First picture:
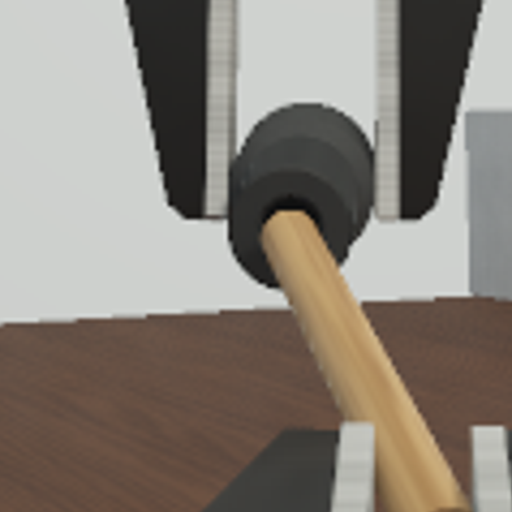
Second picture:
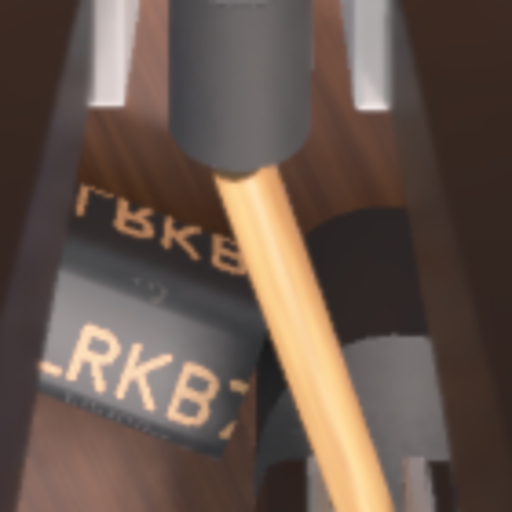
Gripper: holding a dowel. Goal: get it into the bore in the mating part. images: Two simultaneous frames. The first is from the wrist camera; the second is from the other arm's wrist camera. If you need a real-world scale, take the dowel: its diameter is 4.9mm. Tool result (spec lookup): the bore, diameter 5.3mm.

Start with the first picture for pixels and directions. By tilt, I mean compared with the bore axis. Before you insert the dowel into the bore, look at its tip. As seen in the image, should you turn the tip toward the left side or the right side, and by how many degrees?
The right side, 15 degrees
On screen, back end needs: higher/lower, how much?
Higher, 9°
